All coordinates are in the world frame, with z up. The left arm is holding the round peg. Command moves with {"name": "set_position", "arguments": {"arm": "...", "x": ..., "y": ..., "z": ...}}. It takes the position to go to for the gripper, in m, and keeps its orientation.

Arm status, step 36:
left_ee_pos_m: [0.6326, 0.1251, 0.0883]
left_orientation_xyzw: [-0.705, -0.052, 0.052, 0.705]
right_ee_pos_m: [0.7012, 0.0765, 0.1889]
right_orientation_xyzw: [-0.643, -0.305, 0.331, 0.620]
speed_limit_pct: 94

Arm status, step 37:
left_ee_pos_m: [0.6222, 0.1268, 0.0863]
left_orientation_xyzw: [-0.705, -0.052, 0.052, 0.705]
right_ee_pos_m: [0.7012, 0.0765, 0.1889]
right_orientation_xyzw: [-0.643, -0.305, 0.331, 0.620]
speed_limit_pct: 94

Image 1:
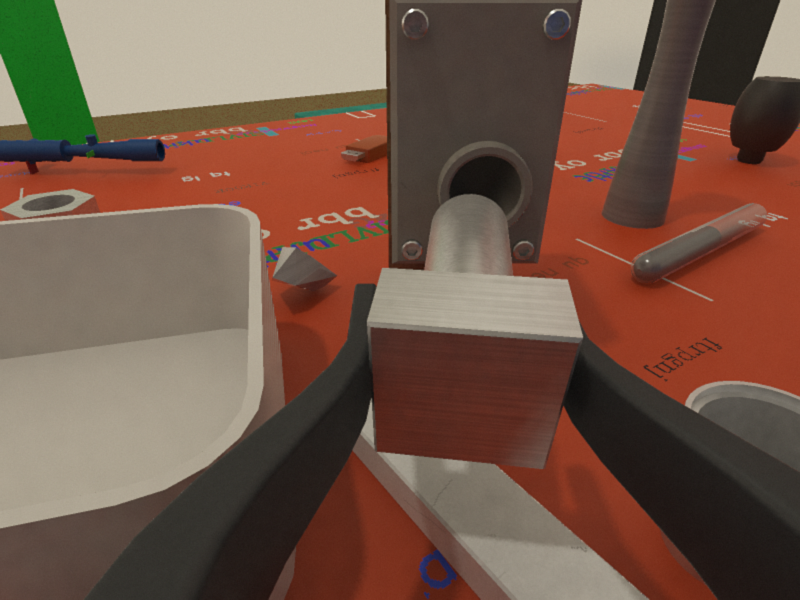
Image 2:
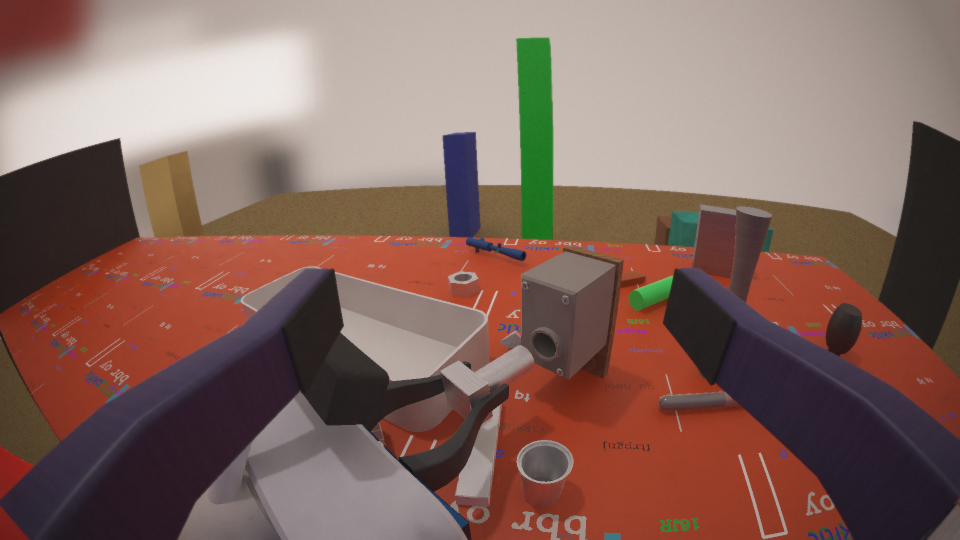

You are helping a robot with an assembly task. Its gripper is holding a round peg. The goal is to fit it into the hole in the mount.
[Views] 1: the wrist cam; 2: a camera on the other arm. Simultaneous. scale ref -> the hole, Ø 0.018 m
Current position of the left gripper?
[0.6222, 0.1268, 0.0863]

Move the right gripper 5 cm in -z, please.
{"name": "set_position", "arguments": {"arm": "right", "x": 0.7012, "y": 0.0765, "z": 0.1389}}
